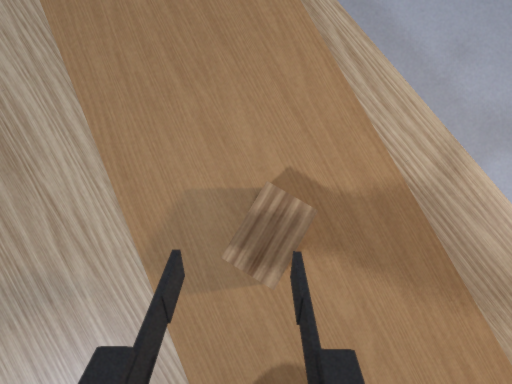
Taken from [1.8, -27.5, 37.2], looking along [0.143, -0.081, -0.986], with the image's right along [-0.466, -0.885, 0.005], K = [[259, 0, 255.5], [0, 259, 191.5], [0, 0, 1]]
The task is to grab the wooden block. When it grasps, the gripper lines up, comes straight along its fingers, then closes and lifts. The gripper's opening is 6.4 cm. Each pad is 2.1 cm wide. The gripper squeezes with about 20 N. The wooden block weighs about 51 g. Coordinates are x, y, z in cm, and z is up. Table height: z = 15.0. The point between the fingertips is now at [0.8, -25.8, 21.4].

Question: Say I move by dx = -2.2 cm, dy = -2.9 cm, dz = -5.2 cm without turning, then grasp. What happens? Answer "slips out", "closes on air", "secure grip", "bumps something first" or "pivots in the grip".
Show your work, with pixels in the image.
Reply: Open fingertips: [246, 263] and [328, 264]
Their height above the table: 1.2 cm
Way in: a finger hits the wooden block at [245, 272].
Answer: bumps something first
